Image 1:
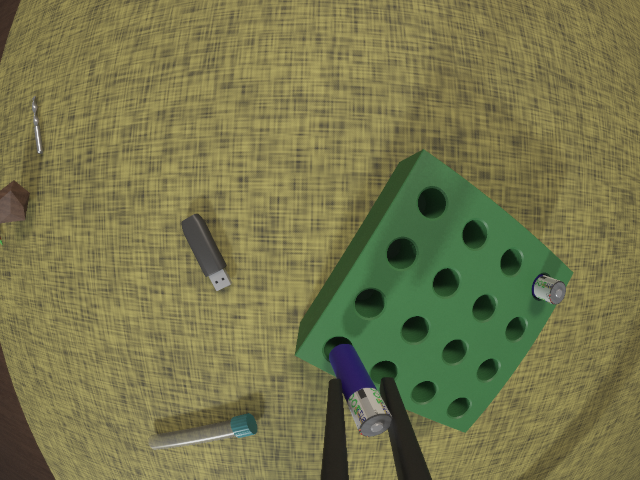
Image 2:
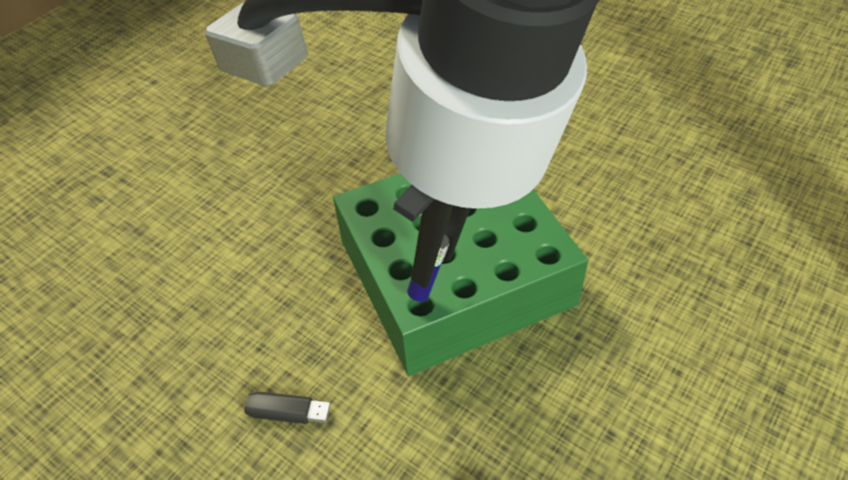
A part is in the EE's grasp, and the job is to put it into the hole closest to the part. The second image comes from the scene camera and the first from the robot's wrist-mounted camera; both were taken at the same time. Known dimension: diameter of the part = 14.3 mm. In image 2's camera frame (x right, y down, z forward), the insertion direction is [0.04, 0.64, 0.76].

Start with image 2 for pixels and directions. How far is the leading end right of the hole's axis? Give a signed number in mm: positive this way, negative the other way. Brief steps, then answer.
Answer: Leading end at x=418, y=293, hole at x=420, y=304
Gap along the axis ≈ 9.6 mm
Pushed straight in, it lands at x=418, y=301
Its miss has a component of 1.4 px left
Scale that way ≈ 1.59 px/mm
Offset = 1.4 / 1.59 = 0.9 mm
Answer: -0.9

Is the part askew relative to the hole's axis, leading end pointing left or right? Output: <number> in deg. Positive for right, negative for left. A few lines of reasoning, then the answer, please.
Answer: Leading end at x=418, y=293
10 mm back along its center line: x=421, y=282
If it were straight, that would be at x=417, y=283
The difference has a component of 4.5 px right
At about 1.64 px/mm, that's 4.5 / 1.64 = 2.7 mm
Its rear end leans asin(2.7 / 10) = 16° that way, so its leading end points left
Answer: -16

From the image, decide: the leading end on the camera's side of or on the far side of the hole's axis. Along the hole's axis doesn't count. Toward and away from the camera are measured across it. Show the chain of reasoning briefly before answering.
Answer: Image 2: leading end at x=418, y=293, hole at x=420, y=304
Image 1: leading end at x=342, y=354, hole at x=338, y=350
Let g be the gap along the axis, d the offset away from image 2's camera, and s the offset to the right in image 2
s ≈ -0.9 mm
In image 2 it looks 7.3 mm out along the axis: 0.57 g + 0.82 d = 7.3
In image 1 it looks 2.5 mm out along the axis: 0.44 g - 0.46 d + 0.77 s = 2.5
Solving: g = 9.6 mm, d = 2.2 mm
Answer: Far side
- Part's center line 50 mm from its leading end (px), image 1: x=376, y=426
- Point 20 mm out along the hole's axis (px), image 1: x=341, y=367
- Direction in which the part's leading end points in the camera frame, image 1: [-0.21, -0.28, 0.93]
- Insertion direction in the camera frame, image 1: [0.00, -0.11, 0.99]
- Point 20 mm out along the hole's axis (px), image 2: x=418, y=286
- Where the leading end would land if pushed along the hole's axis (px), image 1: x=341, y=346

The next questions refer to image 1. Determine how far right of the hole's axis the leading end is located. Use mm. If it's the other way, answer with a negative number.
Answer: 1.5

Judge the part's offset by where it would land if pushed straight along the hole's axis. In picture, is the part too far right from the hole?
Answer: Yes

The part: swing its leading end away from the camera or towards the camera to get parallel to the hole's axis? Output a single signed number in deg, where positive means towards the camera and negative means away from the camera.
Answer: -13

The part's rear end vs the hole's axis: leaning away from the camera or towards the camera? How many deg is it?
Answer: Away, 13 degrees

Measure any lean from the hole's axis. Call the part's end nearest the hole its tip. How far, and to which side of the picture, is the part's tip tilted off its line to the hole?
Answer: 11° to the left

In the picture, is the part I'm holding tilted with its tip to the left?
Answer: Yes
